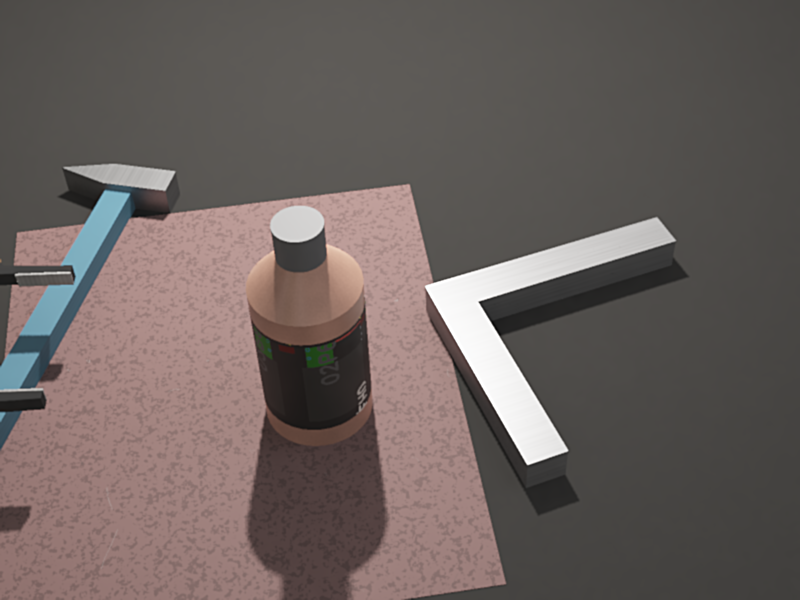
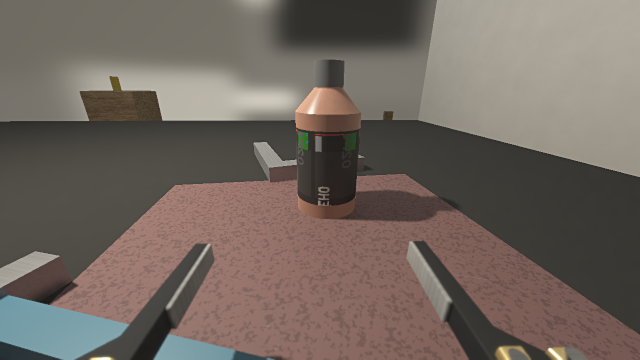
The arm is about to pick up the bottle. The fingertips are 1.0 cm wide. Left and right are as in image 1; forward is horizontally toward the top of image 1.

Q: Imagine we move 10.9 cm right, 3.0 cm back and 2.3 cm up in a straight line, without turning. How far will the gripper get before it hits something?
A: All the way
